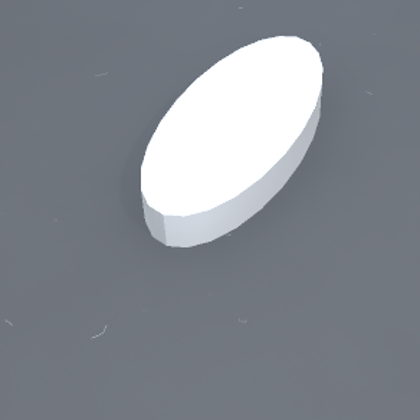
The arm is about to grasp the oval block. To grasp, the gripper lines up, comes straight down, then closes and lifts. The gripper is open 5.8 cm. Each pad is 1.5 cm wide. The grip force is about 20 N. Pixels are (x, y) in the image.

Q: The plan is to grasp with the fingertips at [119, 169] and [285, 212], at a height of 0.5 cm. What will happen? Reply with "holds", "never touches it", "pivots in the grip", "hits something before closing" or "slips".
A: holds
